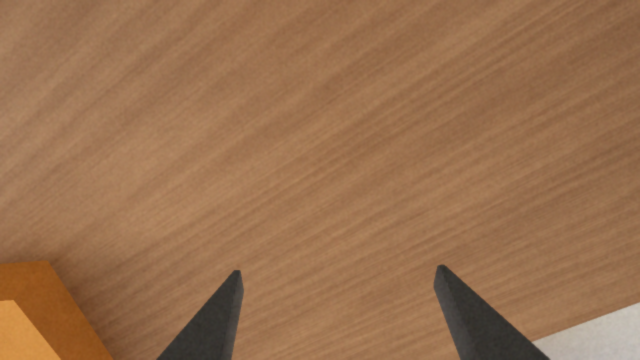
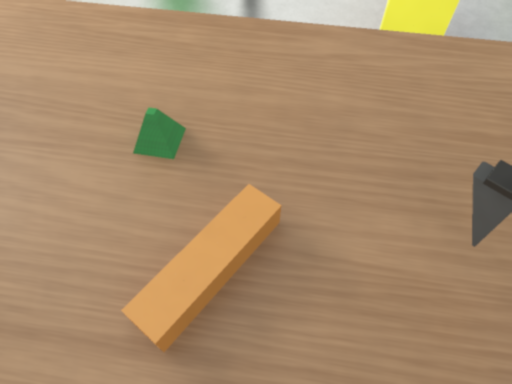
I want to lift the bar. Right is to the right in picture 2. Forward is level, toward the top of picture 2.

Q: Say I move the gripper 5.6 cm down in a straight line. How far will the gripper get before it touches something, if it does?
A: All the way
